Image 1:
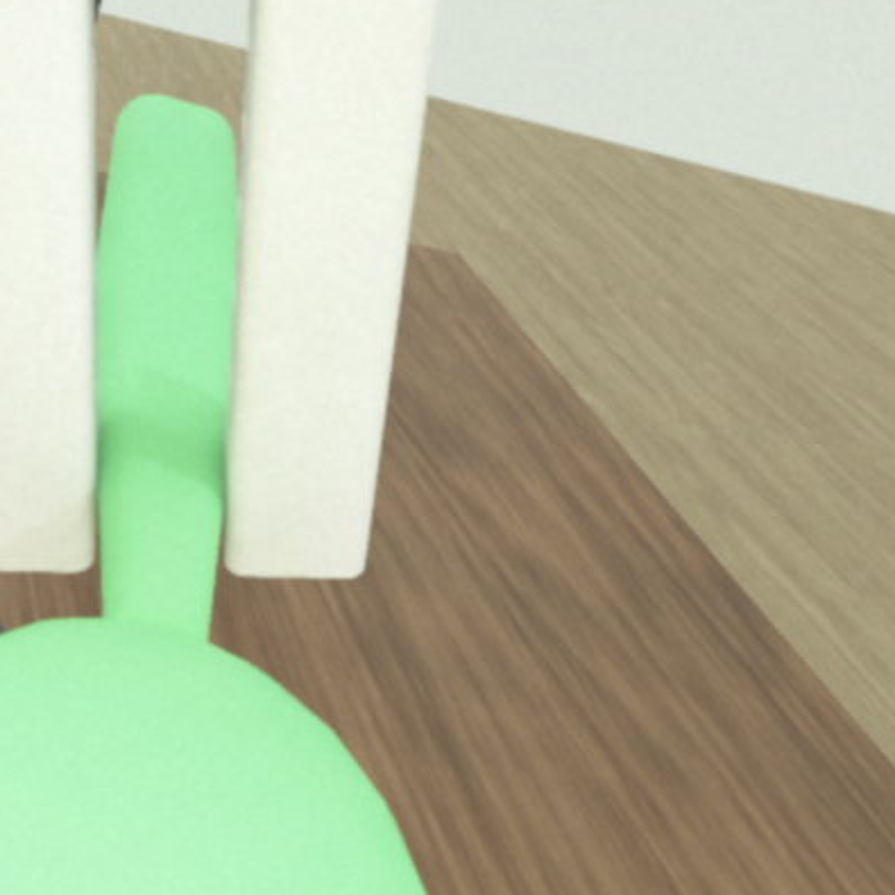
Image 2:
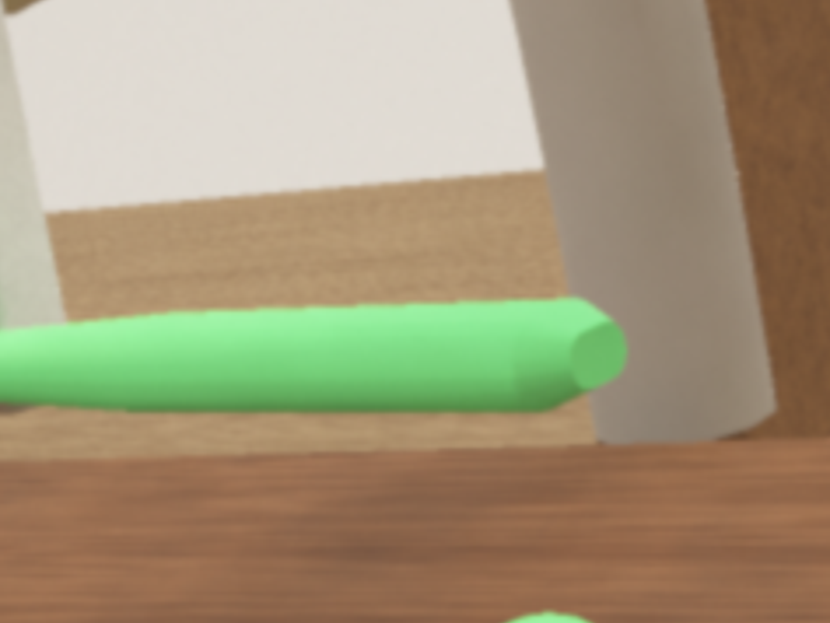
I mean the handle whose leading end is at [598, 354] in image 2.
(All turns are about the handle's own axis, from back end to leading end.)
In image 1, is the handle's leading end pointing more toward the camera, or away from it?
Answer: away
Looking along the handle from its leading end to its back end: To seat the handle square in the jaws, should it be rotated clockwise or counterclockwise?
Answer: clockwise
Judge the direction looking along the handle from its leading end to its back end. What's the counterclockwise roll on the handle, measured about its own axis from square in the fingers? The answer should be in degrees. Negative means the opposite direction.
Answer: +15
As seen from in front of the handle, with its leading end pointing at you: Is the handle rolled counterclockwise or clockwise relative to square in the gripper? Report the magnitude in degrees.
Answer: 15 degrees counterclockwise
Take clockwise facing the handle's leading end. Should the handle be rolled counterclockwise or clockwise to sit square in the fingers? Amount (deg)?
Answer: 15 degrees clockwise
